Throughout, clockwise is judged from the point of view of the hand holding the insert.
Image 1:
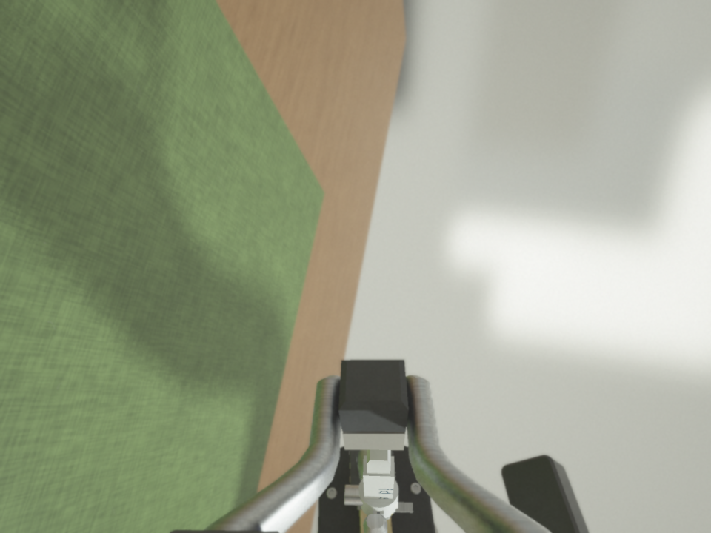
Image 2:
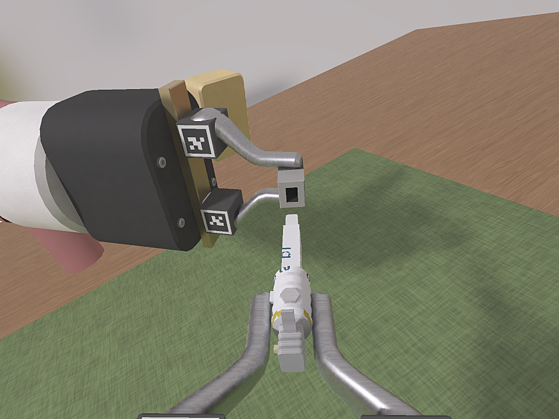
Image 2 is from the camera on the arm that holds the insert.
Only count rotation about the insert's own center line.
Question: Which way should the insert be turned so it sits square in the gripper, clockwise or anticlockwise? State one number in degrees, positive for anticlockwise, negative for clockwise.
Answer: -5
